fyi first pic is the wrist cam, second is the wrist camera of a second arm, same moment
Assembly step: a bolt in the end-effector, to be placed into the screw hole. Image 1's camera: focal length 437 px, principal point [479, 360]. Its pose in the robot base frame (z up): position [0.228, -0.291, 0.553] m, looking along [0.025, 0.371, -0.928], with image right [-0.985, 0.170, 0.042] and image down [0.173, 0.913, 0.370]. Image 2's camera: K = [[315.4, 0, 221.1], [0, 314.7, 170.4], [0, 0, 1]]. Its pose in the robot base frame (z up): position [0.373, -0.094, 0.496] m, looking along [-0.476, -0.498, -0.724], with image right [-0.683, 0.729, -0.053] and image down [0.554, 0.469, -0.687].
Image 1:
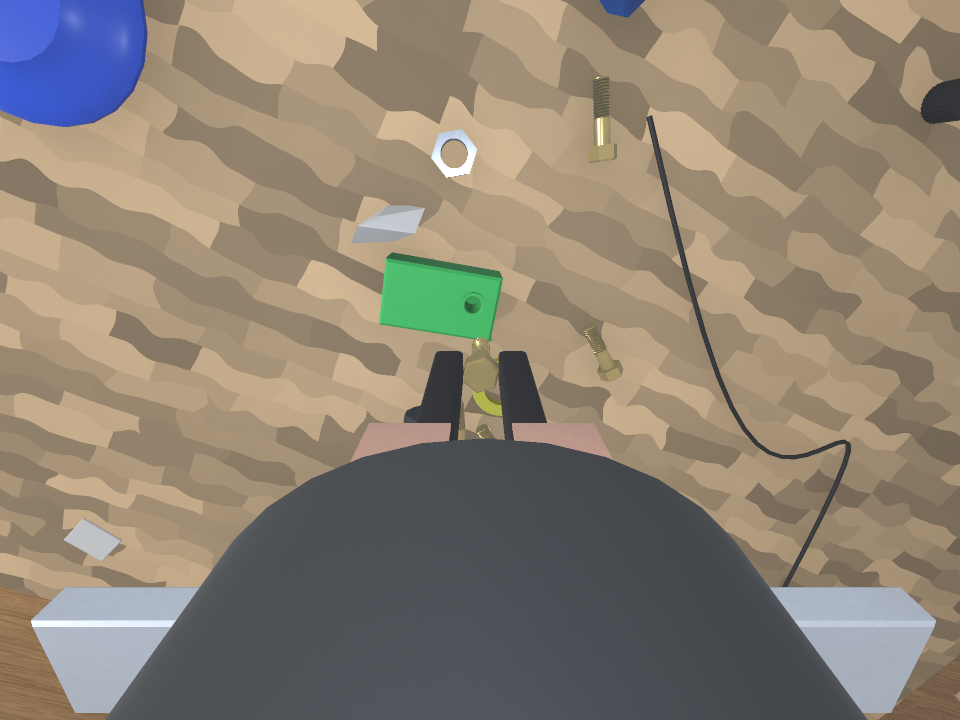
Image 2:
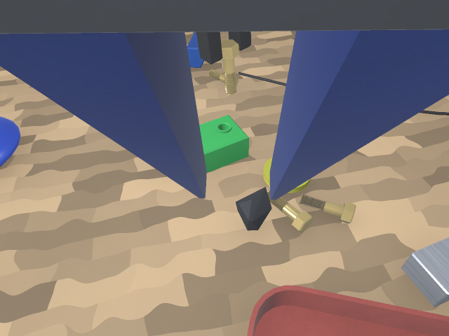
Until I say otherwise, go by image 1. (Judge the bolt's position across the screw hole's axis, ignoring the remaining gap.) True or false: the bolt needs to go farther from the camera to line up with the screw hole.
False

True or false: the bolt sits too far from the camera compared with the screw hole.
True

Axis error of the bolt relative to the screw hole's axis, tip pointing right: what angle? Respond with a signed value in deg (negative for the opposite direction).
2.2

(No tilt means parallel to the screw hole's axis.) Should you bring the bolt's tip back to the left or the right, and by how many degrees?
The left, 2.2°

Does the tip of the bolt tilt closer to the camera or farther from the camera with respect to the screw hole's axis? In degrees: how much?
Farther, 1.4°

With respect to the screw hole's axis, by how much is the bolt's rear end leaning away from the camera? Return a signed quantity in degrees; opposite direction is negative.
-1.4

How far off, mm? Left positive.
-1 mm
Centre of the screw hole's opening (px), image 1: [473, 305]
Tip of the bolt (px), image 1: [480, 345]
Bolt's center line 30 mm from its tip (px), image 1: [480, 371]
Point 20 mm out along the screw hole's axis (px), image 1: [474, 316]
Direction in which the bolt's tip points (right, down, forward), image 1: [0.00, -0.35, 0.94]
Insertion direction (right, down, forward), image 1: [-0.04, -0.37, 0.93]
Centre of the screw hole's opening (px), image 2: [223, 126]
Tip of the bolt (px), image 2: [231, 92]
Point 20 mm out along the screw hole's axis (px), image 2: [222, 105]
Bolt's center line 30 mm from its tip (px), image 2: [227, 51]
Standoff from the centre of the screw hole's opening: 35 mm
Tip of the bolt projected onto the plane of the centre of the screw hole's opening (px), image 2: [232, 130]
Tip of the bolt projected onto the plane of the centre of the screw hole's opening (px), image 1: [477, 322]

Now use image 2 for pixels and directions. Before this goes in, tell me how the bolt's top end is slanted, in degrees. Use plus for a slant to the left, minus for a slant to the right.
+2.6°
